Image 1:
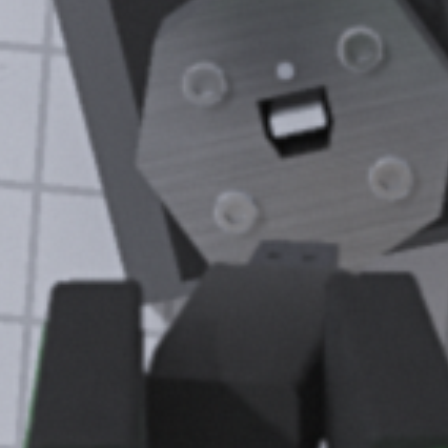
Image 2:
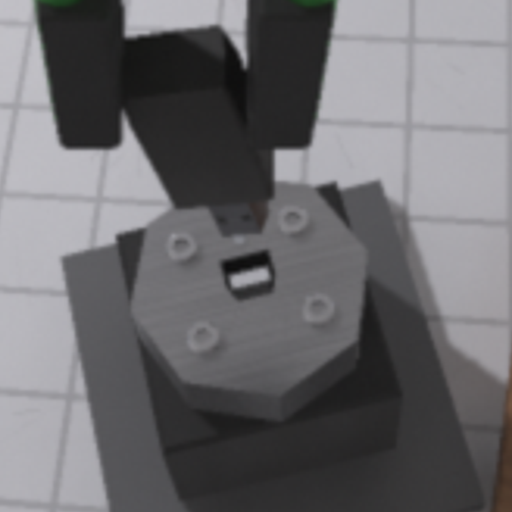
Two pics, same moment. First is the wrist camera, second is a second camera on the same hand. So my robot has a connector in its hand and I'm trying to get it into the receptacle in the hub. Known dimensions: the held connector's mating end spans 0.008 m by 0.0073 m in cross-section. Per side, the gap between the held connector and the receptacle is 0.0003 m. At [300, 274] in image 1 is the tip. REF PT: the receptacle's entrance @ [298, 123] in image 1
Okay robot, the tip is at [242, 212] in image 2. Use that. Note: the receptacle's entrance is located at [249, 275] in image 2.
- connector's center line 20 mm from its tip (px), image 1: [266, 342]
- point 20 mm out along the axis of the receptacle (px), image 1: [296, 169]
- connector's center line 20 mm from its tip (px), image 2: [211, 146]
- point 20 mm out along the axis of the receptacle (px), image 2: [243, 227]
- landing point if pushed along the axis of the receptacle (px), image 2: [254, 308]
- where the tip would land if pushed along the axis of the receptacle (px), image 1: [303, 169]
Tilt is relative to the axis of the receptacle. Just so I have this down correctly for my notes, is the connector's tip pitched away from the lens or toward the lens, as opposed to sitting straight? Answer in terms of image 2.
Toward
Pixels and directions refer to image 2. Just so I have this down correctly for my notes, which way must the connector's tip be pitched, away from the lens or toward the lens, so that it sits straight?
Away
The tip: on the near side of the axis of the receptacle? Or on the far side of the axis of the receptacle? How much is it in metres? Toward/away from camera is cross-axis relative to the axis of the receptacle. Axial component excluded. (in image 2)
0.0059 m to the near side
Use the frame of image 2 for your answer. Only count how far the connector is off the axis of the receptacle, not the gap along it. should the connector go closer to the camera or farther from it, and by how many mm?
farther from the camera, 5.9 mm
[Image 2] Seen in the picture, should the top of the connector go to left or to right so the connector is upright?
right
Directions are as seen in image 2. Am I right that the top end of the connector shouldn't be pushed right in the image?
No
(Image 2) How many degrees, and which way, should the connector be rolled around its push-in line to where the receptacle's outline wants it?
13° counterclockwise.
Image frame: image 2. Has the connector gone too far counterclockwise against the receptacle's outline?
No
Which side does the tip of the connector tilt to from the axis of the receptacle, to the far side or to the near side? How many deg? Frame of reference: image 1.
1 deg to the far side
